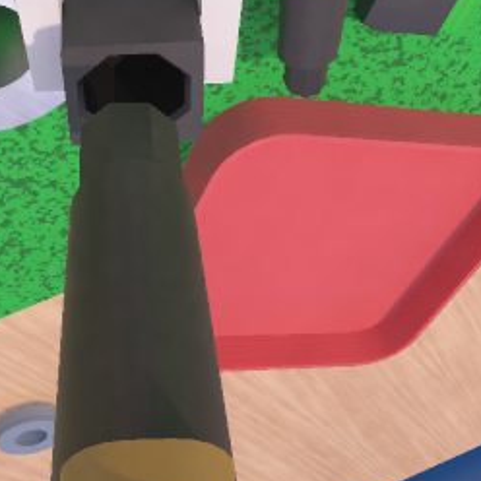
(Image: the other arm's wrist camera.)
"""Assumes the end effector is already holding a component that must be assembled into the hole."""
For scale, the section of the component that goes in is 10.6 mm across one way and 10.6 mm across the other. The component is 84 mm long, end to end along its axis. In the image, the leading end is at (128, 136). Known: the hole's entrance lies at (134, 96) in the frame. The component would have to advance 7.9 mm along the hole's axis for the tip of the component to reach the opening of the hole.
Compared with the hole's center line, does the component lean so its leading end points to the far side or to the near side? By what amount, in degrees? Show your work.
If it were straight, the component would be seen about 47° from end-on
It's seen about 43° from end-on
Its back end leans 47 - 43 = 4° to the near side, so its leading end points to the far side
So: 4° to the far side
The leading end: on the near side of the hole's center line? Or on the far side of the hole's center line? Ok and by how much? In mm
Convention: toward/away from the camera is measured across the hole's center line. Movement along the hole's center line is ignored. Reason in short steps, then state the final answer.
Leading end at (128, 136), hole at (134, 96)
Gap along the axis ≈ 7.9 mm
Pushed straight in, it lands at (126, 87)
Its miss has a component of 8.7 px to the near side
Scale that way ≈ 5.99 px/mm
Offset = 8.7 / 5.99 = 1.5 mm
So: 1.5 mm to the near side
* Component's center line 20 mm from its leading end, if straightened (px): (136, 294)
